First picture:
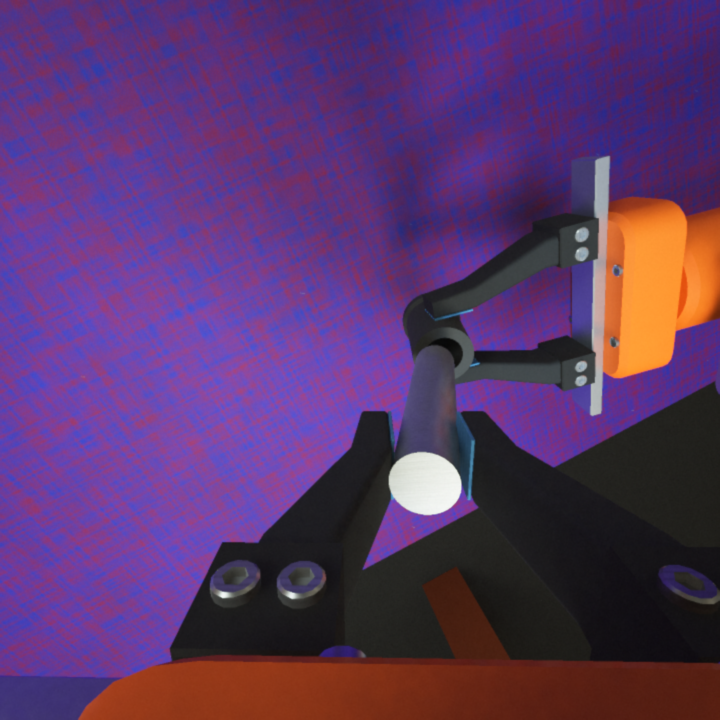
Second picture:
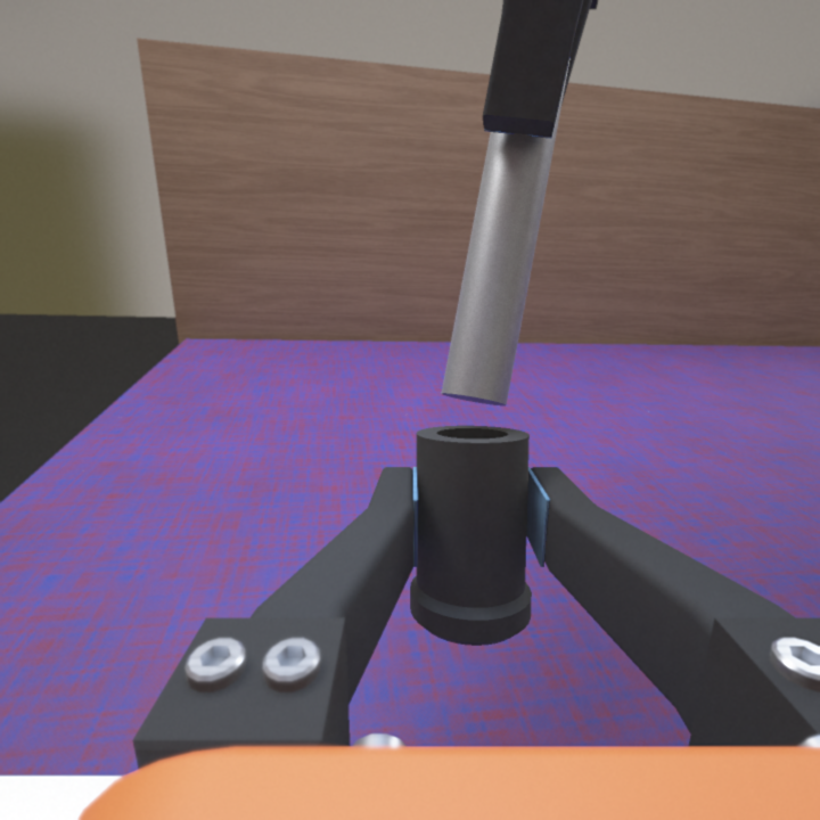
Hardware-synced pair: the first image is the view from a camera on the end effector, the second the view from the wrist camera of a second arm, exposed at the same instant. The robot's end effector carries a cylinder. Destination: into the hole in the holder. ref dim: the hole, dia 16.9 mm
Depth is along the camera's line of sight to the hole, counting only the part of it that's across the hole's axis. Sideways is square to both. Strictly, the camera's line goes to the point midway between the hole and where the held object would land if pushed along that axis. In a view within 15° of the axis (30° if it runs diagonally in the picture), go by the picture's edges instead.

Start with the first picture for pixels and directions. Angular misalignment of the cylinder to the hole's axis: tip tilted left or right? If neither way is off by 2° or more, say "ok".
right
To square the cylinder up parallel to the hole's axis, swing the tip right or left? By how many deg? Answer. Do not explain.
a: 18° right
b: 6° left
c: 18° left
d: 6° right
b
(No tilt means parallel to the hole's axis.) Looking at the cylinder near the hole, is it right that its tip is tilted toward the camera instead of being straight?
No
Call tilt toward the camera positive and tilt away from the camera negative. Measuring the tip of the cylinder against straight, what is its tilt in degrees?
-12°
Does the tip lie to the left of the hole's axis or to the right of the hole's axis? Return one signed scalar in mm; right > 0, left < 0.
-5
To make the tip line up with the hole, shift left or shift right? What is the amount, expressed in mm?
5 mm right
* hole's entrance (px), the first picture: [443, 355]
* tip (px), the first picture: [434, 363]
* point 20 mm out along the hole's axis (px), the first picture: [451, 378]
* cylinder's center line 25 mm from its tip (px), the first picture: [432, 385]
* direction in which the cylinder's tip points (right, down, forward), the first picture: [0.19, -0.30, 0.93]
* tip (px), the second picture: [473, 399]
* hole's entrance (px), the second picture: [472, 433]
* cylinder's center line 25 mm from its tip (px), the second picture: [492, 299]
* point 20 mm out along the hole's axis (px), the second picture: [473, 347]
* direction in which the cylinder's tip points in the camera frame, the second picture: [-0.19, 0.98, -0.03]
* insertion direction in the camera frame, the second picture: [0.00, 0.99, 0.10]
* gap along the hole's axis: 8 mm
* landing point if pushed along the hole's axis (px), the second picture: [473, 430]
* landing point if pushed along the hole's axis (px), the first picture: [432, 355]
